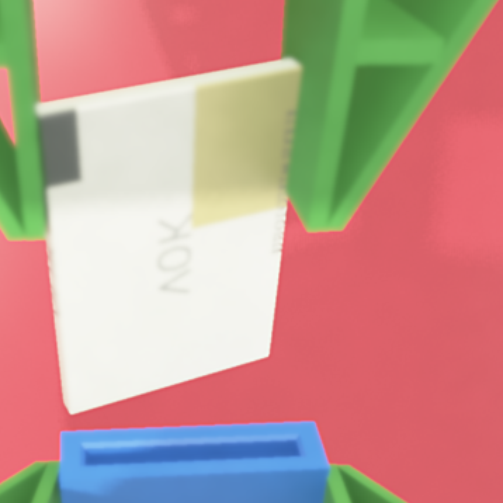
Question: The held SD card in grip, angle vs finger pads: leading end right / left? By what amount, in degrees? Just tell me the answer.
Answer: Right, 1°
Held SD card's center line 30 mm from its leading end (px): [172, 108]

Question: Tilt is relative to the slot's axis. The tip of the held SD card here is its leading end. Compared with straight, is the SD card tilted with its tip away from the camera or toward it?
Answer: It's tilted with its tip away from the camera.
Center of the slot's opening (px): [192, 449]
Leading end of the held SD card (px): [169, 379]

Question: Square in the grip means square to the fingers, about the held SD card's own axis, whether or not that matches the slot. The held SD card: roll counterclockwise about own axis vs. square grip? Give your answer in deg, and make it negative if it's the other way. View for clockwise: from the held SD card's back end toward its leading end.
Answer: +19
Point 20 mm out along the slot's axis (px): [198, 296]

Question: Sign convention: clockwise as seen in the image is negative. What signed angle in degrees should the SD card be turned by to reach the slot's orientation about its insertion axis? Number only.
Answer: -20

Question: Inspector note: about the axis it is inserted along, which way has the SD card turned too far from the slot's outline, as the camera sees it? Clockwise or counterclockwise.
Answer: counterclockwise
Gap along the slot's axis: 8 mm

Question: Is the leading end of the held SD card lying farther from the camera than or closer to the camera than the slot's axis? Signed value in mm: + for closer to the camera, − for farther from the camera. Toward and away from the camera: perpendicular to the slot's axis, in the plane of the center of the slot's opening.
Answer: -2
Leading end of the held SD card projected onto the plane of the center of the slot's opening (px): [168, 439]

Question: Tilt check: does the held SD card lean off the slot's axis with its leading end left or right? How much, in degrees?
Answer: 0°

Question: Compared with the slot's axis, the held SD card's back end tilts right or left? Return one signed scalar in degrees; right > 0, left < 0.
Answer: 0

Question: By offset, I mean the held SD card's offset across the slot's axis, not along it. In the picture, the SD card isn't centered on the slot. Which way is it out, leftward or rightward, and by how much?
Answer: Leftward, 3 mm
